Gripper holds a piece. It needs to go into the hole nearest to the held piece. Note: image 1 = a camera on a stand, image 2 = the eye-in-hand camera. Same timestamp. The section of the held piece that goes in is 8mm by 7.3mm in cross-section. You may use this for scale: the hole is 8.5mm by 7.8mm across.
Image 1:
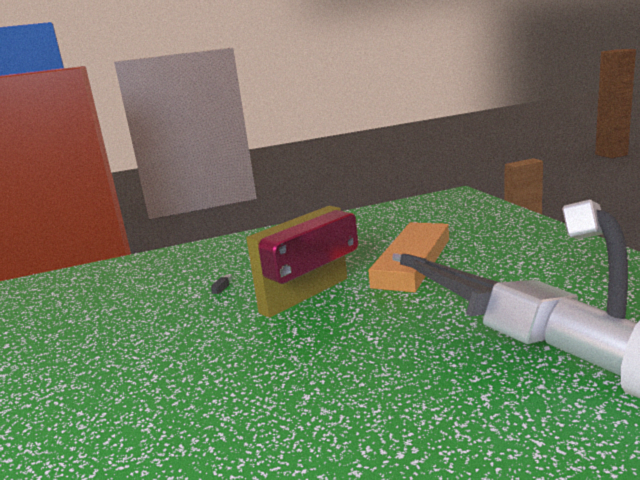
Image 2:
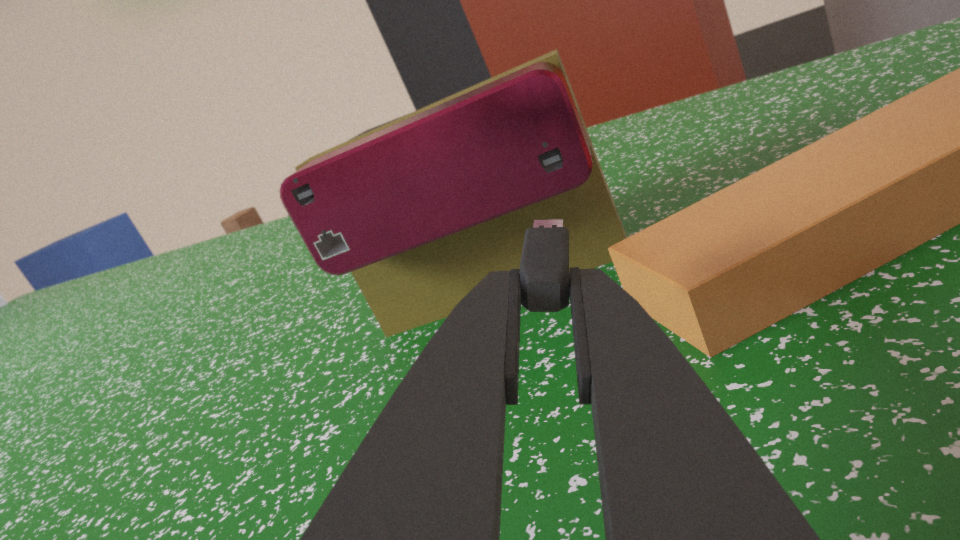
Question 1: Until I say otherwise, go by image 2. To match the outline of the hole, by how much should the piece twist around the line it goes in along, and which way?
Anticlockwise, 20.0°.

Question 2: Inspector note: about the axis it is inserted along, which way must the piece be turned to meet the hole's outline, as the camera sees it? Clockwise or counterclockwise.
counterclockwise

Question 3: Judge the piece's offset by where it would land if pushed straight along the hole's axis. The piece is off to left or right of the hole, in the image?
Right

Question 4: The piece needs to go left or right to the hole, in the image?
Left

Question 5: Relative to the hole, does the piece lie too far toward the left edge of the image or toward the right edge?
It lies too far toward the right edge.

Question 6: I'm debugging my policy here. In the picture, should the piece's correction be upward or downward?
Upward

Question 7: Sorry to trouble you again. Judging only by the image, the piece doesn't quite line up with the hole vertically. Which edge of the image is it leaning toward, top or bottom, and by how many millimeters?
Bottom, 3.6 mm
